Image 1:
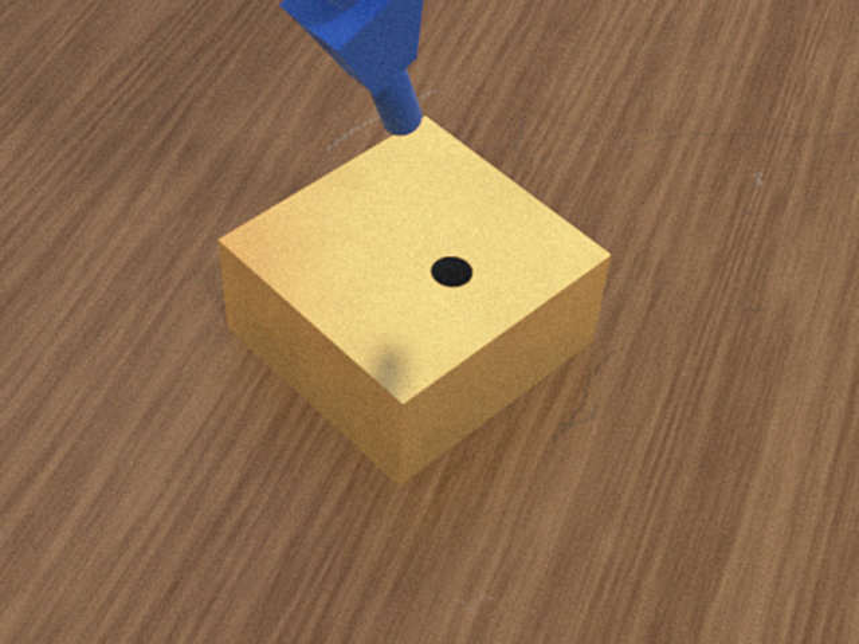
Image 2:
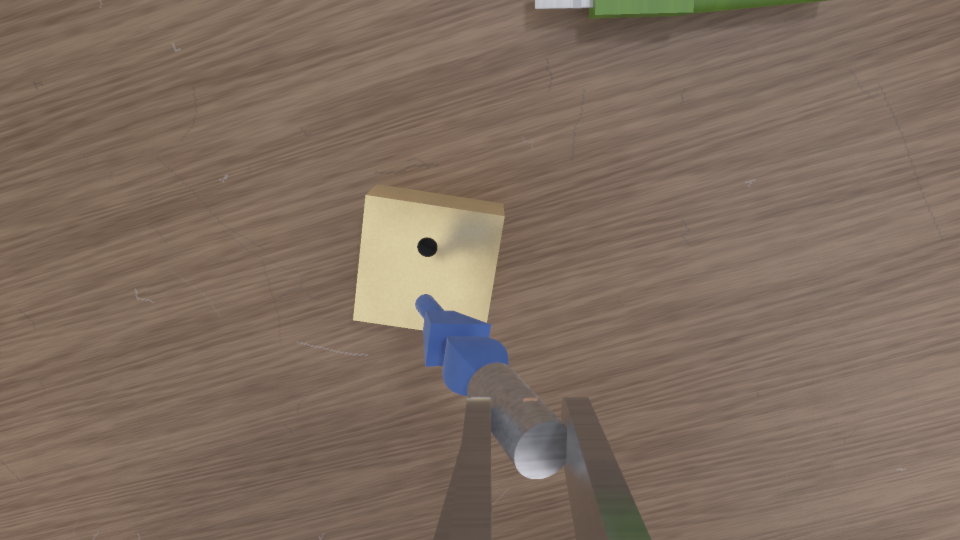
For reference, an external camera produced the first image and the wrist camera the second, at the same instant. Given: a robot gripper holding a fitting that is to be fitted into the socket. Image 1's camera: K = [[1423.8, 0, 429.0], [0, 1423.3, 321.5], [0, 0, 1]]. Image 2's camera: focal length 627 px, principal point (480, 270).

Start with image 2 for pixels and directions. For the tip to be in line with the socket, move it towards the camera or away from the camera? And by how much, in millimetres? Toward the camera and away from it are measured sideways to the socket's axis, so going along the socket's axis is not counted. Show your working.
Image 2: tip at (424, 303), socket at (427, 247)
Image 1: tip at (402, 119), socket at (451, 271)
Let g be the gap along the axis, d the offset away from image 2's camera, and s the offset to the right in image 2
s ≈ 4.2 mm
In image 2 it looks 14.7 mm out along the axis: 0.27 g + 0.96 d - 0.04 s = 14.7
In image 1 it looks 20.1 mm out along the axis: 0.67 g + 0.58 d - 0.45 s = 20.1
Solving: g = 25.7 mm, d = 8.3 mm
Answer: towards, 8.3 mm
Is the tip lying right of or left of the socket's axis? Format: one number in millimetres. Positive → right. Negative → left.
4.2
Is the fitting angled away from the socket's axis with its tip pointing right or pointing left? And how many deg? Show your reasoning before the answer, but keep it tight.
Tip at (424, 303)
50 mm back along its center line: (489, 383)
If it were straight, that would be at (400, 390)
The difference has a component of 84.1 px right
At about 4.99 px/mm, that's 84.1 / 4.99 = 16.9 mm
Its tail end leans asin(16.9 / 50) = 20° that way, so its tip points left
Answer: left, 20 degrees
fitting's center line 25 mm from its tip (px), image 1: (361, 10)
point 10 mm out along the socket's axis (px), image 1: (455, 224)
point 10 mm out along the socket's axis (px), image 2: (424, 256)
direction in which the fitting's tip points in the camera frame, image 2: [-0.34, -0.28, 0.90]
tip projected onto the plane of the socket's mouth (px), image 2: (432, 275)
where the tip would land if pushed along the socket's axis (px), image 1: (398, 248)
